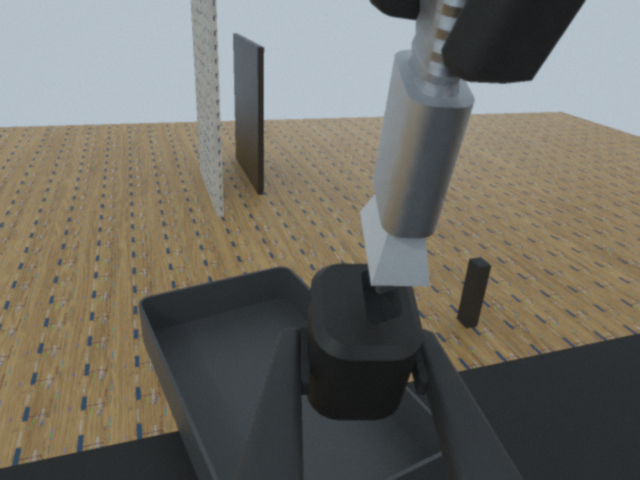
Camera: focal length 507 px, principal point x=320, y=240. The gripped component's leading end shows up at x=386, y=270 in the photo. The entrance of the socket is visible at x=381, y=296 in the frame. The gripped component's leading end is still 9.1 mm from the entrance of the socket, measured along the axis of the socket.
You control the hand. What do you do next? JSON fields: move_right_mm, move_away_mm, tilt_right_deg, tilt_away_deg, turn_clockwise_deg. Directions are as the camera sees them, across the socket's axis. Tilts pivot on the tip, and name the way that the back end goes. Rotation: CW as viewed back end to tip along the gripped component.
{"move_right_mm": 0.2, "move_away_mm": -0.1, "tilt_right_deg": 0, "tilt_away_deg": 0, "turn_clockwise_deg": 0}
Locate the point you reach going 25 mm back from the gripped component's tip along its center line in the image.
x=407, y=183
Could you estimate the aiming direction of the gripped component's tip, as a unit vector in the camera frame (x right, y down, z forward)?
[-0.07, 0.73, 0.68]
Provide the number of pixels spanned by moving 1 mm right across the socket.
4.1
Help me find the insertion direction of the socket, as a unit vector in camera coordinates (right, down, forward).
[-0.07, 0.73, 0.68]
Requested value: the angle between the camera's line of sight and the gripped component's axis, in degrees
45
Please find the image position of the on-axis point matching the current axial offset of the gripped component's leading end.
x=387, y=270
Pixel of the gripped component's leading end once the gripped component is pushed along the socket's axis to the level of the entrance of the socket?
x=380, y=295
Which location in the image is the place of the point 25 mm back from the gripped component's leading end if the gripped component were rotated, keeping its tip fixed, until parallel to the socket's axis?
x=407, y=183
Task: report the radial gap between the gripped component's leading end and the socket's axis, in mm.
0.3
